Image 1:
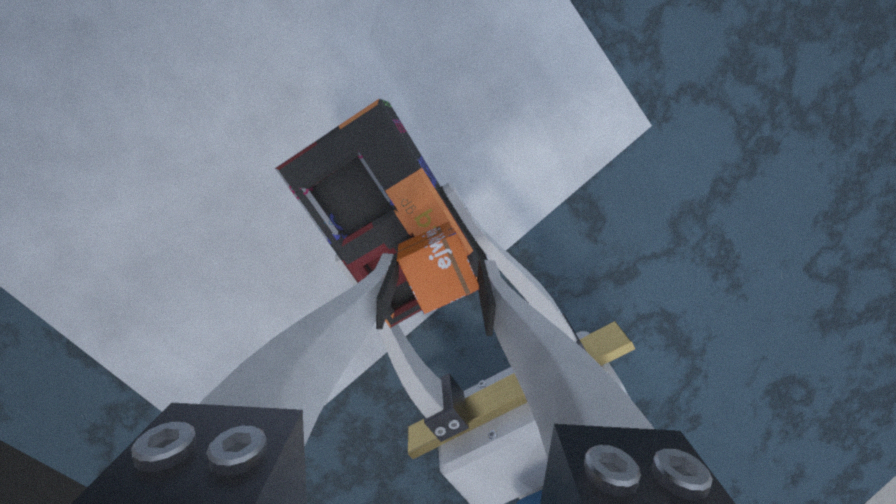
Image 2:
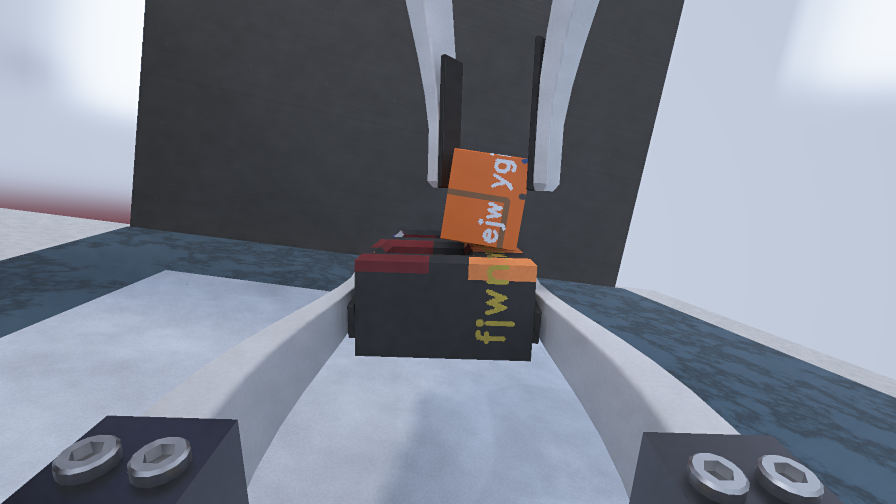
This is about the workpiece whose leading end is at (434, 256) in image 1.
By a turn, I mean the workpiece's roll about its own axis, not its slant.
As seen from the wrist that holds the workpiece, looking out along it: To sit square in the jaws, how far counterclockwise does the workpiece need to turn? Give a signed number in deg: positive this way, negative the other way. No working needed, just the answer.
-28
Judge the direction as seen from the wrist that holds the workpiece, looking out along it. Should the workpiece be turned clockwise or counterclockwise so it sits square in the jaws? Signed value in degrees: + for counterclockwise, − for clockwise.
-28
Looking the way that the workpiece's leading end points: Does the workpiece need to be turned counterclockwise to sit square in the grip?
No
